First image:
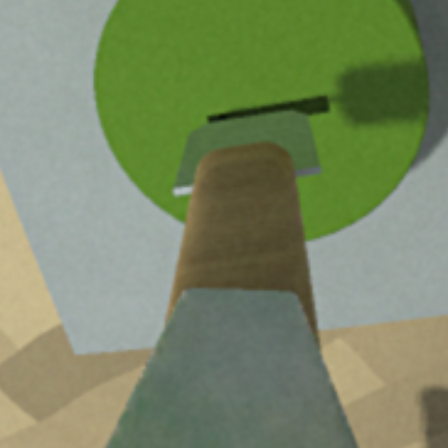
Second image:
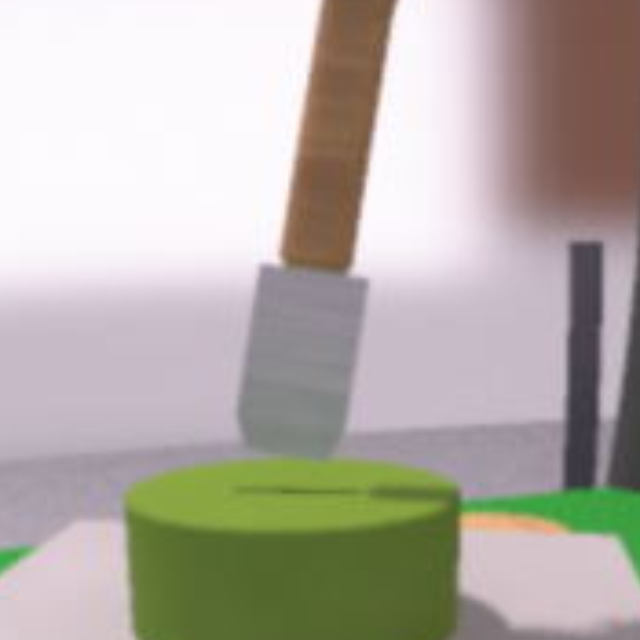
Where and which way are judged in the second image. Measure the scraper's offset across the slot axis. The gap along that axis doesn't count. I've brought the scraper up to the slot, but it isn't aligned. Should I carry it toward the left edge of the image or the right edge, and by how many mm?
The right edge, 2.5 mm

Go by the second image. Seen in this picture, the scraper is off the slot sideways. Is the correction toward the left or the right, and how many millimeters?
Toward the right, 2.5 mm

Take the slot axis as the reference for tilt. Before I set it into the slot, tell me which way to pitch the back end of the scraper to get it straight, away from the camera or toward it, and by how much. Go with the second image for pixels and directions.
Toward the camera by 4.5°

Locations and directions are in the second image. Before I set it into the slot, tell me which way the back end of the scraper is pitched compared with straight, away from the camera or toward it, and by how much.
Away from the camera by 4.5°

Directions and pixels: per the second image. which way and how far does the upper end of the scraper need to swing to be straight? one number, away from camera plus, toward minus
-4.5°

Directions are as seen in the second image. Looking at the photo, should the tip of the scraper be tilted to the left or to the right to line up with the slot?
To the right.

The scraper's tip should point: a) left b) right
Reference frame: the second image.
b

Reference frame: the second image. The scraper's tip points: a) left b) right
a

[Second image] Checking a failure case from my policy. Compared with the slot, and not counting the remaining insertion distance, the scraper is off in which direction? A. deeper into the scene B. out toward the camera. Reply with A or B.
A
